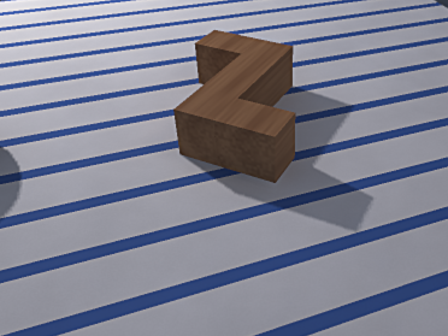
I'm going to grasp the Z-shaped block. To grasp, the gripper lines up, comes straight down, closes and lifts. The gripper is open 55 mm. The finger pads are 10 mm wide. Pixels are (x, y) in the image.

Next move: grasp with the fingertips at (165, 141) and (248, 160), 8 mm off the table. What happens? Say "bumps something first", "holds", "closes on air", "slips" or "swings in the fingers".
bumps something first
